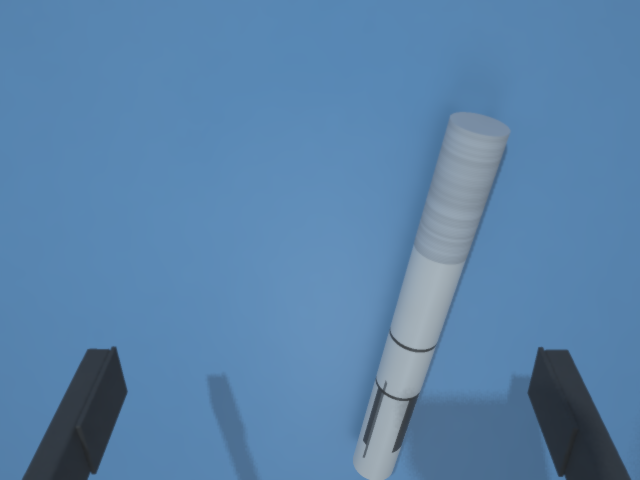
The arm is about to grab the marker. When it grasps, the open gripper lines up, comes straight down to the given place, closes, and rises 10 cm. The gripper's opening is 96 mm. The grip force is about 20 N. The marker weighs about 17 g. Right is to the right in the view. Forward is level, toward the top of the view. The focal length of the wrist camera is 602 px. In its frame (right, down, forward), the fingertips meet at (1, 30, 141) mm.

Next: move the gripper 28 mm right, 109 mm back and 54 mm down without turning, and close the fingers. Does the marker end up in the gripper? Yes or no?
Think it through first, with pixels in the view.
Open fingertips: (277, 471) and (514, 472)
Their height above the table: 3 mm
Way in: clear.
Between the pads: nothing. They close 4 mm to the side of it.
Answer: No

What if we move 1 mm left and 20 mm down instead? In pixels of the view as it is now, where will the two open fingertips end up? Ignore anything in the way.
(141, 314) and (507, 314)

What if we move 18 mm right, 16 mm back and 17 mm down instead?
(216, 366) and (570, 367)
